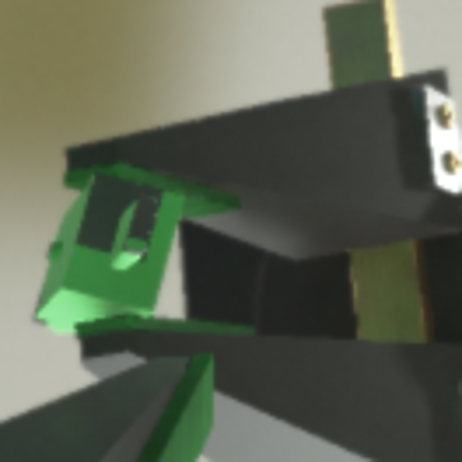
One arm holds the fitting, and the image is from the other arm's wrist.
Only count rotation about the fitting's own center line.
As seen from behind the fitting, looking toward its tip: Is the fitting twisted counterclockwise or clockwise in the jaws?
Counterclockwise
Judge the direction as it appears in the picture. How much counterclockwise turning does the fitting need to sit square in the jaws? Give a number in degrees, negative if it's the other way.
20
